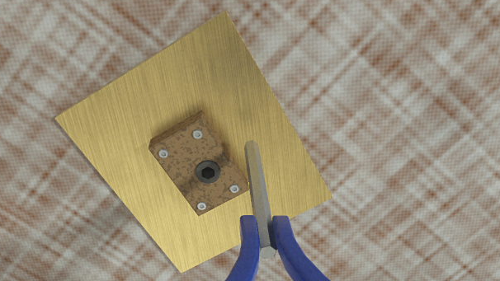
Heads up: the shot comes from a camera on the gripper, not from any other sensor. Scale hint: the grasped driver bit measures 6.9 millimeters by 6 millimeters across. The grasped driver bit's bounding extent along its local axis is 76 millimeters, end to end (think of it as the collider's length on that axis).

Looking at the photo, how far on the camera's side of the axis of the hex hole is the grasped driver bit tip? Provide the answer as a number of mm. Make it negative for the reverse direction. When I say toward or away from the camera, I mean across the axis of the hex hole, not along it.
16
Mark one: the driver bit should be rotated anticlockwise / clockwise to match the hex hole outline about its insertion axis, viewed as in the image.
anticlockwise
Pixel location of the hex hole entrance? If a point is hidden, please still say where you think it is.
(207, 173)
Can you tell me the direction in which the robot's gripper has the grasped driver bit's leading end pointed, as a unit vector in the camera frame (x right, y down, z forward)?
[-0.03, -0.54, 0.84]
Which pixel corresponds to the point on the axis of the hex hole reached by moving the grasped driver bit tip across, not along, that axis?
(207, 177)
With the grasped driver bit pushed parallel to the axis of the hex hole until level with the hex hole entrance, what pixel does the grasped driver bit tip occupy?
(250, 141)
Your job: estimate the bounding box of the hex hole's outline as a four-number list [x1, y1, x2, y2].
[201, 166, 214, 179]
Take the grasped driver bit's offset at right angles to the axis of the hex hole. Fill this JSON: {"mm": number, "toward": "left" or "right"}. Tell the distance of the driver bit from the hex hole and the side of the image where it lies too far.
{"mm": 22, "toward": "right"}
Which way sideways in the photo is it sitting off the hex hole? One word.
right
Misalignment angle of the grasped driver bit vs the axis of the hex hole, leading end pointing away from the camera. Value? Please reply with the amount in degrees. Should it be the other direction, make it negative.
-5
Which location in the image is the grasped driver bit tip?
(251, 145)
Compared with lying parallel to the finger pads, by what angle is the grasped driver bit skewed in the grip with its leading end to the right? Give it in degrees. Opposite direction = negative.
-1
